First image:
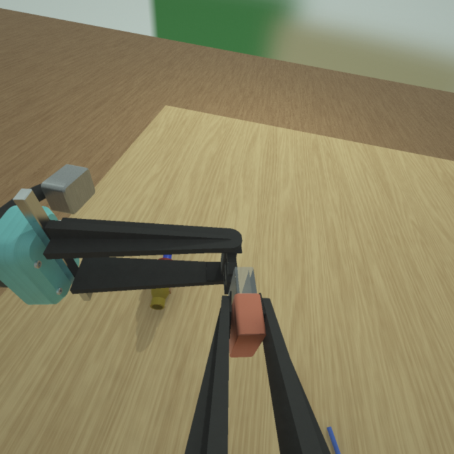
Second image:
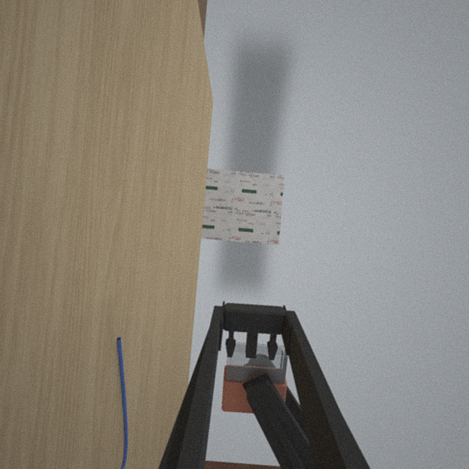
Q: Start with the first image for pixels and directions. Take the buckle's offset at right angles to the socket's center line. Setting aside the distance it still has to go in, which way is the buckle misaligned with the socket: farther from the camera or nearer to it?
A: Farther
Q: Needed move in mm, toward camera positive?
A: 3 mm
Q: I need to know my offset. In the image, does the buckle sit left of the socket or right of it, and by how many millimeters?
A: Left of it, 7 mm
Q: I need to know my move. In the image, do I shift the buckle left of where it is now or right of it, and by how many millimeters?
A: Right of it, 7 mm
